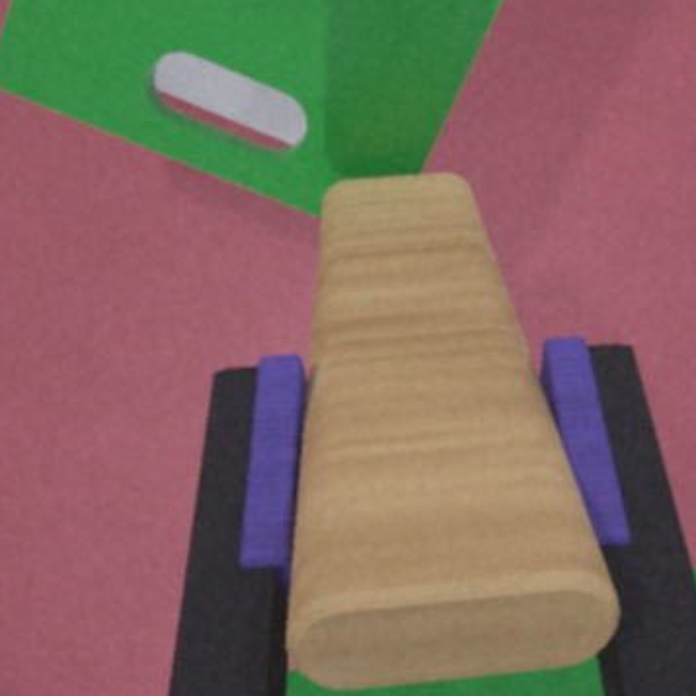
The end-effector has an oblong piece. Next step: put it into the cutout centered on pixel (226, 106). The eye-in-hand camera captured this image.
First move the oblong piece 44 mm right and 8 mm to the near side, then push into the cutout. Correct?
No. That move goes the wrong way. Tilt the oblong piece's tail end 3° left, pivoting on its tip. Roll it 27° clockwise, as seen from its tail end. Shift the oblong piece 44 mm left and 8 mm to the near side. Then guide it straight in.
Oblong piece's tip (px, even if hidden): (397, 200)
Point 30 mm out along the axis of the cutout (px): (197, 145)
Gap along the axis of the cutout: 7 mm
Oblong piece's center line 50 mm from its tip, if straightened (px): (398, 304)
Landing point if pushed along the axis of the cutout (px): (397, 189)
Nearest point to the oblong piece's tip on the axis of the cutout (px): (220, 115)
